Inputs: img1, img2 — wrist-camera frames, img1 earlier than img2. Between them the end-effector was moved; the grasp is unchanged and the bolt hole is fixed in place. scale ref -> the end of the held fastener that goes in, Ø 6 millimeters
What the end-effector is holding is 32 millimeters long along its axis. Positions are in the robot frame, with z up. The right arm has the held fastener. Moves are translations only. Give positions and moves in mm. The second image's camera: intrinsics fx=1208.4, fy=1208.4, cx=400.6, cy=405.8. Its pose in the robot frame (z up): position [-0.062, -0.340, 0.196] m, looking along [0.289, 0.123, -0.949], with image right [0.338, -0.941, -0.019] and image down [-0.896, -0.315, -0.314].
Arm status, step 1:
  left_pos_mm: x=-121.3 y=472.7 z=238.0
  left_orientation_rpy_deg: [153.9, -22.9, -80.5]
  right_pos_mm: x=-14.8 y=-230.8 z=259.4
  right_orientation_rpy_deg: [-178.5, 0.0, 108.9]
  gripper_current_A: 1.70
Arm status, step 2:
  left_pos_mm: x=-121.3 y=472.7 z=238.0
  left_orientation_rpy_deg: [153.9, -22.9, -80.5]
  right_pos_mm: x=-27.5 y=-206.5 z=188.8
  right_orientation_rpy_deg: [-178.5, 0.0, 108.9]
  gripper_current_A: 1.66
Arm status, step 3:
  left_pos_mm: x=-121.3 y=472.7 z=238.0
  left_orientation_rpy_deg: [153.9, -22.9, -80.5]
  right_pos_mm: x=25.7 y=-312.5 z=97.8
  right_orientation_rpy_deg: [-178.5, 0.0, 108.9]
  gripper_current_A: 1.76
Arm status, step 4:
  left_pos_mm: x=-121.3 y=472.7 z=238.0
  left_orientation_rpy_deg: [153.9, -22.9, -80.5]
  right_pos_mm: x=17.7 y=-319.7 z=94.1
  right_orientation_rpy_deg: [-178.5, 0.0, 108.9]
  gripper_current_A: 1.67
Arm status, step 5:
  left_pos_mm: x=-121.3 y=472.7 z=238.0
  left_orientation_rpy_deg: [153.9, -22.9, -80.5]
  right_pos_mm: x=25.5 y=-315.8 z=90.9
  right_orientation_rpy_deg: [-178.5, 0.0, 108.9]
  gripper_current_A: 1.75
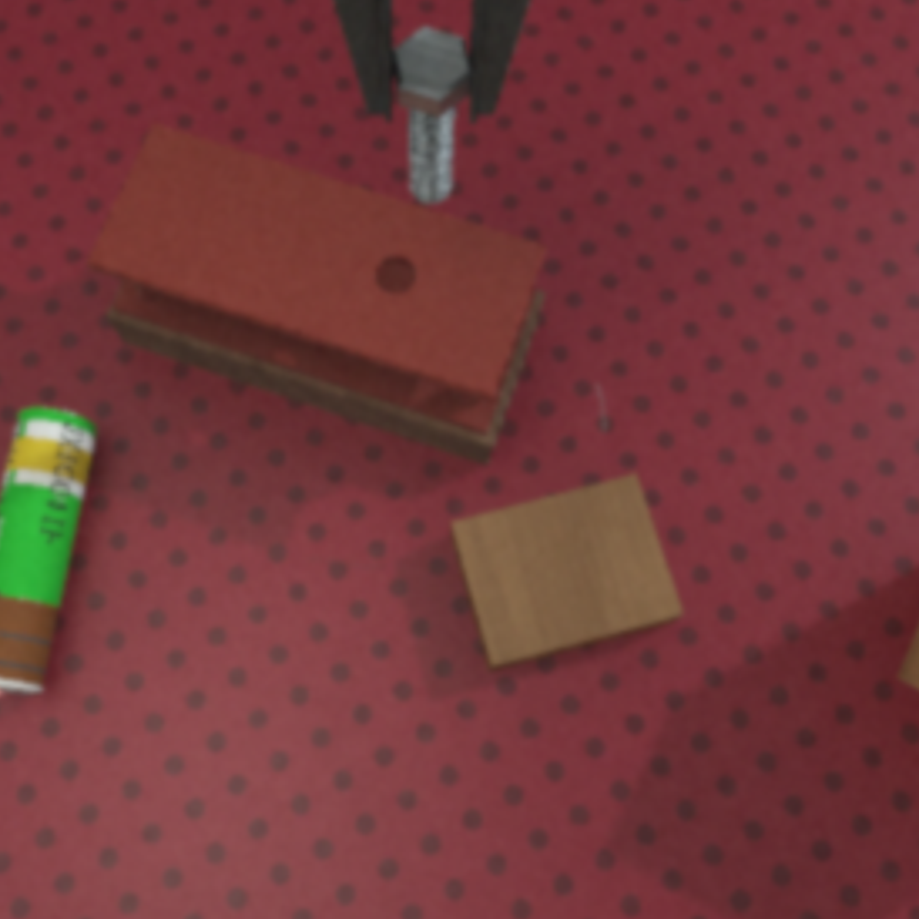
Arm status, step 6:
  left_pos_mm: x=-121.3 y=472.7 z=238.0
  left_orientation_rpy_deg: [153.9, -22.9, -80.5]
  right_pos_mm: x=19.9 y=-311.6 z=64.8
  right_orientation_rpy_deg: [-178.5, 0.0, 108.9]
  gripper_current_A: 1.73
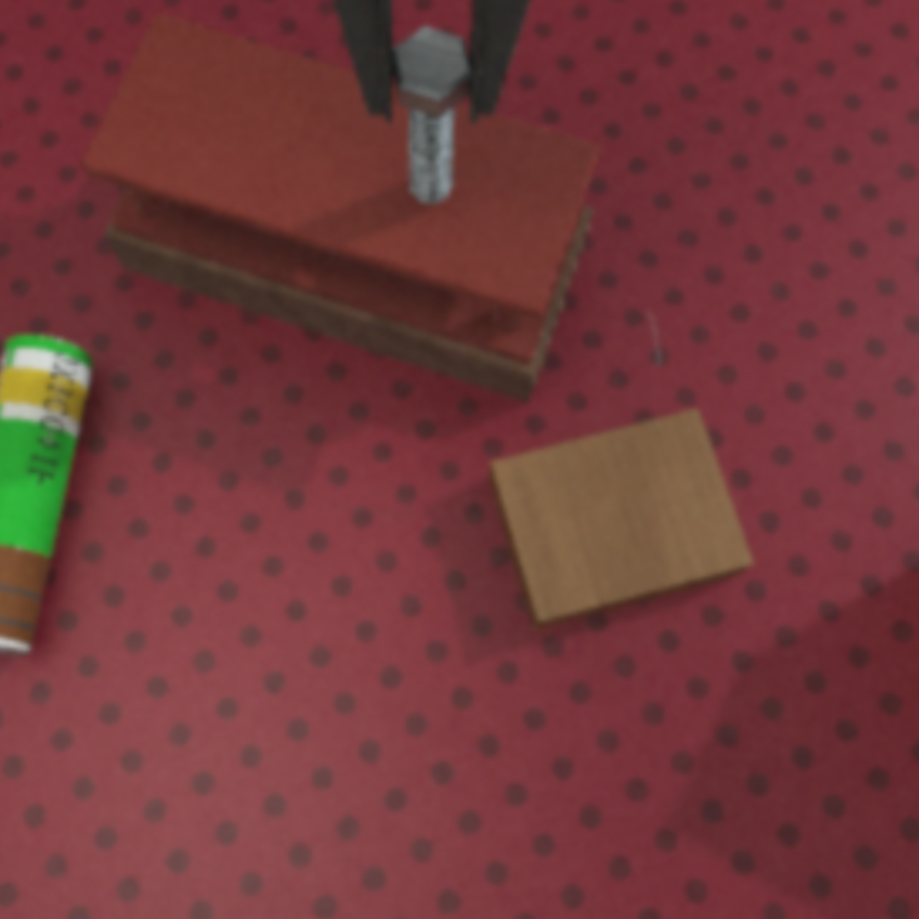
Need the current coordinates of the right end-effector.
x=19.9 y=-311.6 z=64.8
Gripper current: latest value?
1.73 A
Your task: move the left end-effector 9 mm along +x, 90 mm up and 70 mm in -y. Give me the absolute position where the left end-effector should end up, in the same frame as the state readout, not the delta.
x=-112.3 y=402.7 z=328.0
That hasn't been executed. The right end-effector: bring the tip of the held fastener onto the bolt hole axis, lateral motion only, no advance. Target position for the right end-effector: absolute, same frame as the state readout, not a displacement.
x=22.1 y=-310.8 z=64.8
